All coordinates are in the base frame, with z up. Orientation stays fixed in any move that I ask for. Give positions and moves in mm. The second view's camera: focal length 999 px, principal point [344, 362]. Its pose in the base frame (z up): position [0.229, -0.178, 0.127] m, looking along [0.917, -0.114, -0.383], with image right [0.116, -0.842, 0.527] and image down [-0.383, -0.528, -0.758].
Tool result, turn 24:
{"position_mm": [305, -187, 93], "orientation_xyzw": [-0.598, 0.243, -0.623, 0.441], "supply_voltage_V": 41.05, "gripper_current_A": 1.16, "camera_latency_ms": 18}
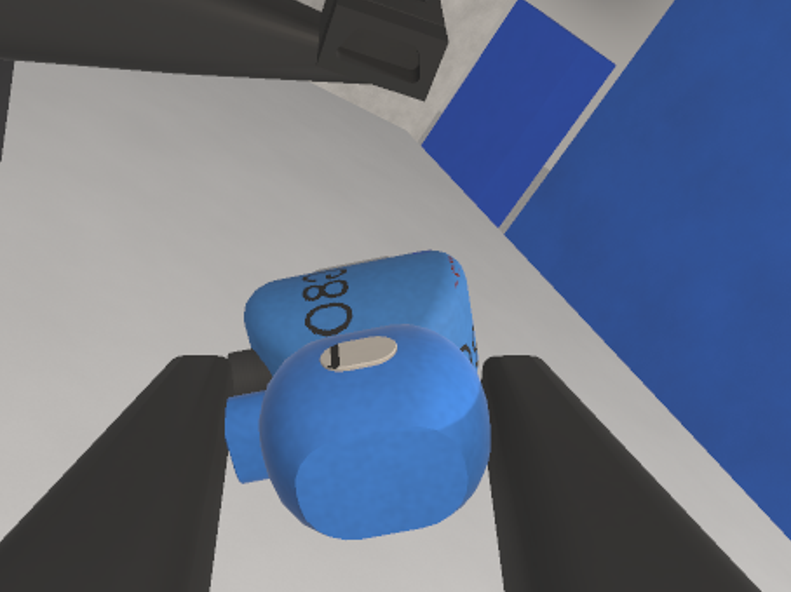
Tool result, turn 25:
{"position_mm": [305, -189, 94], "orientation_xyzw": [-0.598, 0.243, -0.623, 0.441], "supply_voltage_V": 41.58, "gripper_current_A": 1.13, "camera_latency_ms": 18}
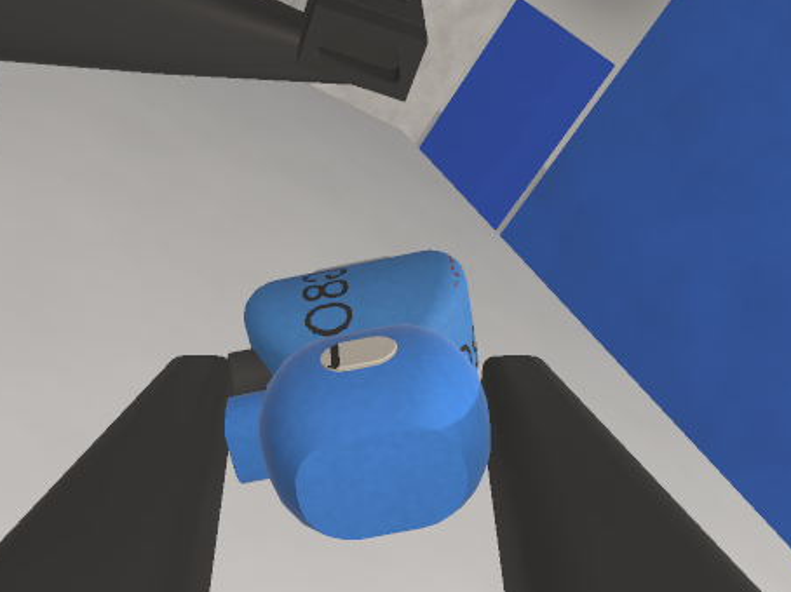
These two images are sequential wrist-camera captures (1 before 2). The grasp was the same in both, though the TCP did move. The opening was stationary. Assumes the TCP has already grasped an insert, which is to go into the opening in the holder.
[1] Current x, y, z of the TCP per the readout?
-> [305, -189, 94]

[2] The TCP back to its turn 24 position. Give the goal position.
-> [305, -187, 93]

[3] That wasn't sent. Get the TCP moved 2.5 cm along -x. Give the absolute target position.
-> [280, -189, 94]
